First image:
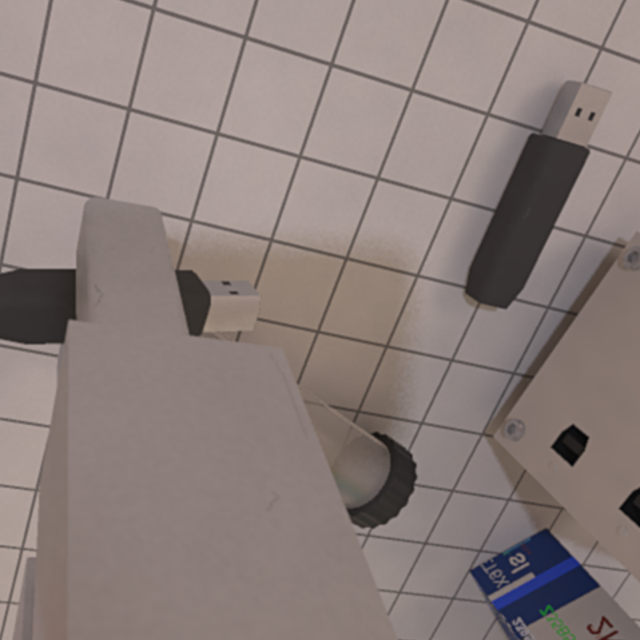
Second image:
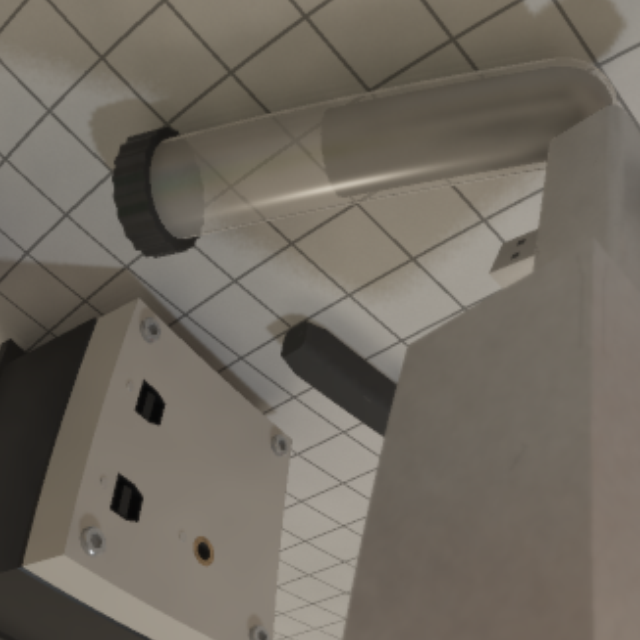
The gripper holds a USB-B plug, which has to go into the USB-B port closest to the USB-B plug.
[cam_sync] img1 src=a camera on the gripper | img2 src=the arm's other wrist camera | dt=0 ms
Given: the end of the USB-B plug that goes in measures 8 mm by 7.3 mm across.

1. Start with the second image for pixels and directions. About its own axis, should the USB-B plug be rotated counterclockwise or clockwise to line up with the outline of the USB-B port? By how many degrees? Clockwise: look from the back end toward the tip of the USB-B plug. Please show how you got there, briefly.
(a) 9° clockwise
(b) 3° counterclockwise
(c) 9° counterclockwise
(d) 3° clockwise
Across its tip, its midline runs from (494, 258) to (519, 285)
Matched to the USB-B port, that would run from (493, 260) to (520, 283)
So it's rolled about 9° clockwise
=> c
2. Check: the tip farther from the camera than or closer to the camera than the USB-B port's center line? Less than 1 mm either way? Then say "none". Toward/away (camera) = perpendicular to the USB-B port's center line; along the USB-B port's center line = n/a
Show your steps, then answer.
The second image: tip at (507, 272), USB-B port at (150, 404)
The first image: tip at (250, 303), USB-B port at (571, 443)
Let g be the gap along the axis, d the offset away from the second image's camera, and s the offset downward in the second image
s ≈ 0.9 mm
In the second image it looks 66.2 mm out along the axis: 0.73 g + 0.69 d = 66.2
In the first image it looks -3.7 mm across the axis (down is positive): -0.84 d - 0.54 s = -3.7
Solving: g = 87.1 mm, d = 3.8 mm
=> farther
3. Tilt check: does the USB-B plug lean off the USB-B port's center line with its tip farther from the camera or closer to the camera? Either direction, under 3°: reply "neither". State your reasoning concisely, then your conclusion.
If it were straight, the USB-B plug would be seen about 73° from end-on
It's seen about 52° from end-on
Its back end leans 73 - 52 = 21° closer to the camera, so its tip points farther from the camera
=> farther
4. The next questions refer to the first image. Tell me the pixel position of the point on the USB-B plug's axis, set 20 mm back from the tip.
(157, 304)
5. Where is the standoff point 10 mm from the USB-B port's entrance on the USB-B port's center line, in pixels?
(539, 431)
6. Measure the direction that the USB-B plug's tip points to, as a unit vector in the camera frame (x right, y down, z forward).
[0.90, -0.05, 0.43]
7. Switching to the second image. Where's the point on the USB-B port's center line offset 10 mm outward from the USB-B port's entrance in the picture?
(181, 392)
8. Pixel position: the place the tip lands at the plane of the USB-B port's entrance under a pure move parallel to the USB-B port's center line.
(162, 404)
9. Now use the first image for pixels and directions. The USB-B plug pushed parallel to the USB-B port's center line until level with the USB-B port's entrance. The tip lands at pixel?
(572, 427)
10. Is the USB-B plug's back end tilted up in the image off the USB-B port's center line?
no
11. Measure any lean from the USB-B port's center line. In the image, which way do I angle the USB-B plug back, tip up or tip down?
Tip down
